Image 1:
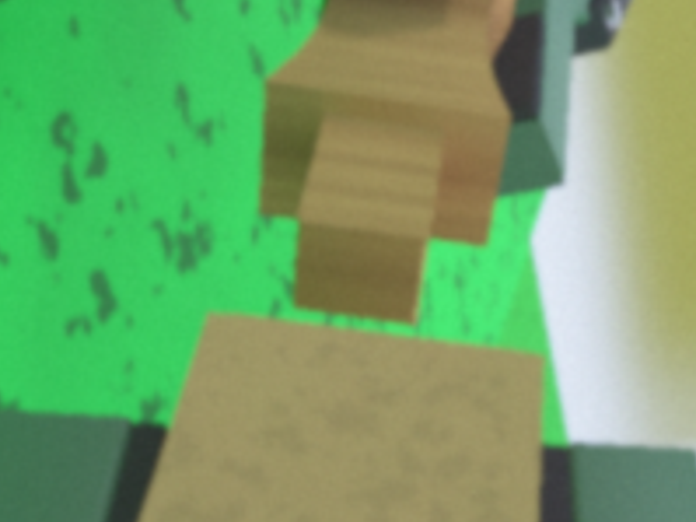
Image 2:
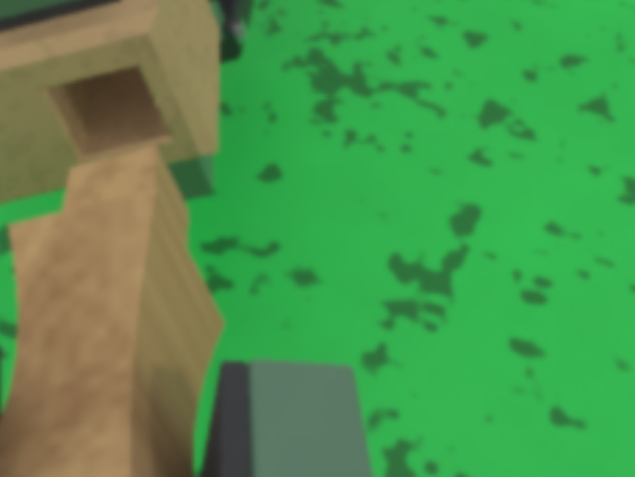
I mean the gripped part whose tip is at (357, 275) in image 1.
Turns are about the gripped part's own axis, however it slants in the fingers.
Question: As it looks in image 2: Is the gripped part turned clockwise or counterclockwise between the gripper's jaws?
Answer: counterclockwise

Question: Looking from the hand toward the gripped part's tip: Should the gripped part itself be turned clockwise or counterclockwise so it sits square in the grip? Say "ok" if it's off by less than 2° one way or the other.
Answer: clockwise

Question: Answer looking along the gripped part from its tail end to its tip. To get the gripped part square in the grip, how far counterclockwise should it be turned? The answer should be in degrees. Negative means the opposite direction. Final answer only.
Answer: -25

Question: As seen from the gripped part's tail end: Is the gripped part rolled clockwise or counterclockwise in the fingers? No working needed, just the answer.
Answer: counterclockwise

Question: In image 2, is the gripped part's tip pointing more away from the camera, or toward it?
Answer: away
